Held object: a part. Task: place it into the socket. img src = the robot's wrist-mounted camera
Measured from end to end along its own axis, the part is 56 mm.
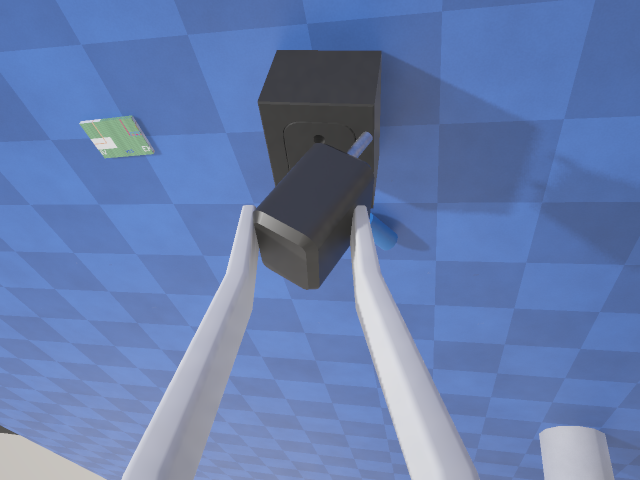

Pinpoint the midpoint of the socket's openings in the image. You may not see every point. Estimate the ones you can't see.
[320, 157]
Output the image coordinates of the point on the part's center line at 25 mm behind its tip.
[331, 196]
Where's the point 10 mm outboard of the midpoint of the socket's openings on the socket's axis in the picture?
[317, 174]
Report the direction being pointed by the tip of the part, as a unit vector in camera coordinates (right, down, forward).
[0.55, -0.70, 0.45]
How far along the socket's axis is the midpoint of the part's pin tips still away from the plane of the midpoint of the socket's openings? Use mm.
5 mm
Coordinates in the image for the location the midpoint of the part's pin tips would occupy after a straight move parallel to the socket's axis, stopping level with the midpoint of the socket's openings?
[367, 144]
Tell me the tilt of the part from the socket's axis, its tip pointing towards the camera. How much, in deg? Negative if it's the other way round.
7
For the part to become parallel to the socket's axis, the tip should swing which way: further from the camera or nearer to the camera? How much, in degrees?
7 degrees further
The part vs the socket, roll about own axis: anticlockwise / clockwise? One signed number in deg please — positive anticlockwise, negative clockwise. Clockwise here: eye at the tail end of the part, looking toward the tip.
-5
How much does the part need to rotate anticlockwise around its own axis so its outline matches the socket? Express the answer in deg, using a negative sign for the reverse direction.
5
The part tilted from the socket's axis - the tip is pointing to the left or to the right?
right
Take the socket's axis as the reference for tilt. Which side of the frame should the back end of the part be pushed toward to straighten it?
Right
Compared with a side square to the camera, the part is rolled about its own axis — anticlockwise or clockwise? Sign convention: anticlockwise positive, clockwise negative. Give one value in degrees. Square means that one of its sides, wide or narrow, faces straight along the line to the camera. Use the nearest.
23
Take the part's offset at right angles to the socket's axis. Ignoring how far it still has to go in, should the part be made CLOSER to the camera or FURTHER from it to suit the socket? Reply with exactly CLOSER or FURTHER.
FURTHER
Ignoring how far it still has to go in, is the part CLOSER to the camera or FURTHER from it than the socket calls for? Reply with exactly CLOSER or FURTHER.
CLOSER
